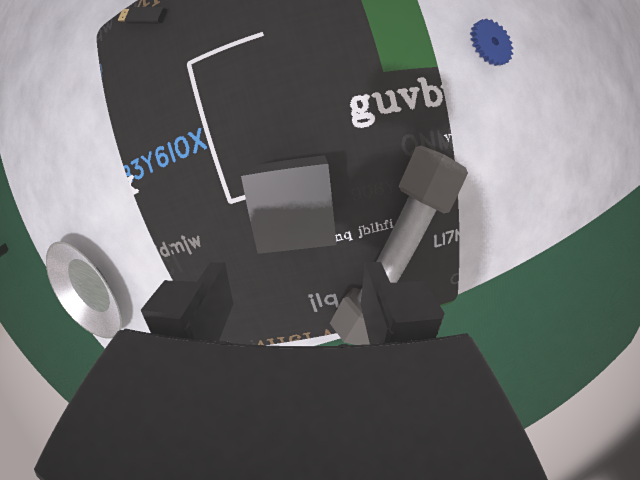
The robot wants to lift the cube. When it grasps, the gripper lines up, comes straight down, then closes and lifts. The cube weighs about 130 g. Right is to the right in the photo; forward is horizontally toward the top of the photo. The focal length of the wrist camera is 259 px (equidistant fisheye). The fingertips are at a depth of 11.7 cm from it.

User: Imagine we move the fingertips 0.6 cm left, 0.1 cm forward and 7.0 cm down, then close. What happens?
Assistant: It's held firmly, and lifts cleanly.
